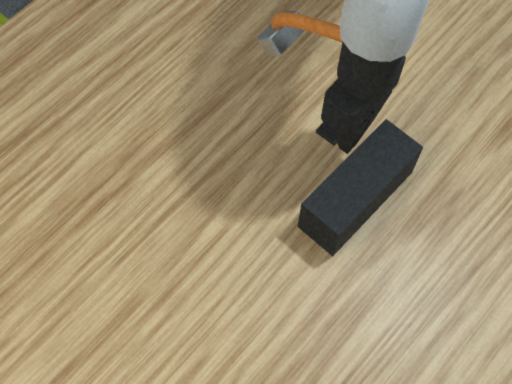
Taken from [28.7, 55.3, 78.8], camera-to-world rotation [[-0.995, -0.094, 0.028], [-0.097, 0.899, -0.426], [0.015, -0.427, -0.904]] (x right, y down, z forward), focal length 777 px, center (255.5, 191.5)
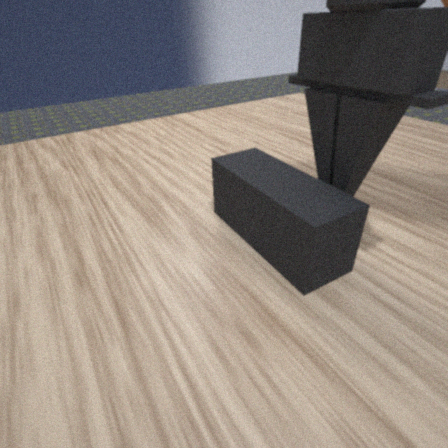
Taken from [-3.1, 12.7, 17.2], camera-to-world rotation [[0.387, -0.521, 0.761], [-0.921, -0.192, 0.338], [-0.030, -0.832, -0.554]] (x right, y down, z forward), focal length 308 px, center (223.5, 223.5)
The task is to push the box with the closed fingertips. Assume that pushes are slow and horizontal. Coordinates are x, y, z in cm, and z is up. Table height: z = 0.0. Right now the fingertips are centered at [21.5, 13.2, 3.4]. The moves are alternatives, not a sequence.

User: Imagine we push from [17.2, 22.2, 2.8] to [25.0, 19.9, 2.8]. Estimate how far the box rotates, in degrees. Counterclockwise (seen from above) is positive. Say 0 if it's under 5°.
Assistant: -42

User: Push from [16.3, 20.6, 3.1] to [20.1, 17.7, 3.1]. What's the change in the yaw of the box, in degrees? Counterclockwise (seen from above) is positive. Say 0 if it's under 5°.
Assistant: 0

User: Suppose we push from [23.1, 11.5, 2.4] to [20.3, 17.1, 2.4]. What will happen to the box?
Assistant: It slides along with almost no turn.

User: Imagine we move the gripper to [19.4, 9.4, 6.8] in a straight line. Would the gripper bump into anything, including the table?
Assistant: No.

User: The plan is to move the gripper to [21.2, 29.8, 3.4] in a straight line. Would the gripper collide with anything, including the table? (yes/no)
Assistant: yes

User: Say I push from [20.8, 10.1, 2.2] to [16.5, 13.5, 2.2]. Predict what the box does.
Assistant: It slides, and turns clockwise by about 25° (seen from above).
